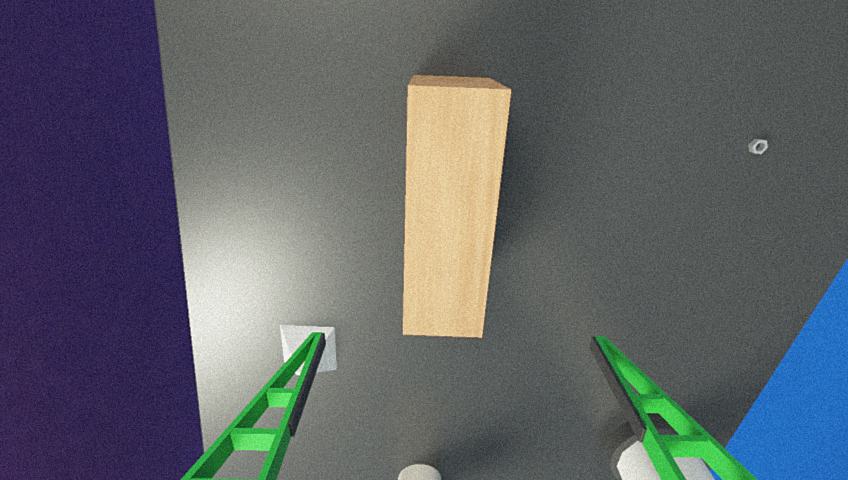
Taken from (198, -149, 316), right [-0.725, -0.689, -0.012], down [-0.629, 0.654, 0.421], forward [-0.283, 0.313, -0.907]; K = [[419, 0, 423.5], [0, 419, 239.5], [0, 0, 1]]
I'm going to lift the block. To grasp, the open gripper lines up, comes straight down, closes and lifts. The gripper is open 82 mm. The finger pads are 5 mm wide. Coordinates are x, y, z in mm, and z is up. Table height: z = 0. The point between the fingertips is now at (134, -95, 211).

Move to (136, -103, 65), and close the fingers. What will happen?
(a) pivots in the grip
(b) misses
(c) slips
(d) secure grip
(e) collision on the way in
d

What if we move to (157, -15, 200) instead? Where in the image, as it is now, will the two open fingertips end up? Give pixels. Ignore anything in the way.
(153, 406) and (369, 409)

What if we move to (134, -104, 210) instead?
(344, 318) and (611, 322)

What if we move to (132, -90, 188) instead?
(336, 309) and (561, 312)

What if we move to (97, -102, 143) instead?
(428, 282) and (600, 284)
